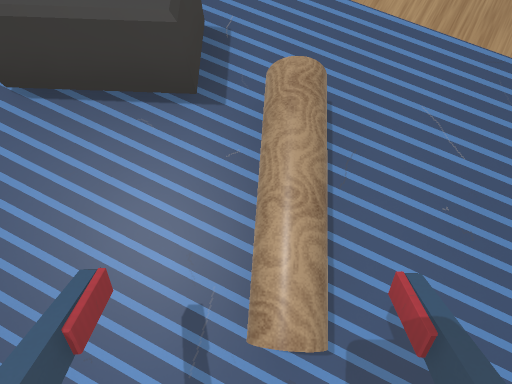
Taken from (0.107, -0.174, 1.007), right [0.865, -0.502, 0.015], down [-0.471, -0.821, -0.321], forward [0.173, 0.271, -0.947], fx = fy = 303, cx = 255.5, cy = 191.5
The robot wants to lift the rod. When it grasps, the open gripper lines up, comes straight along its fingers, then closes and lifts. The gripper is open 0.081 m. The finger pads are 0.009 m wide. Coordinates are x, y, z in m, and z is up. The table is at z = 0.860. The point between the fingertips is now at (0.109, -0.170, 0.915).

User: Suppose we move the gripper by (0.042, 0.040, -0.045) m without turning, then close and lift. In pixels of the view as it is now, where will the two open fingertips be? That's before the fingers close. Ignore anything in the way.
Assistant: (202, 164) and (367, 167)

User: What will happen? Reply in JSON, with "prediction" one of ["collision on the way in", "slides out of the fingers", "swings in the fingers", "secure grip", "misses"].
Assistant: {"prediction": "secure grip"}
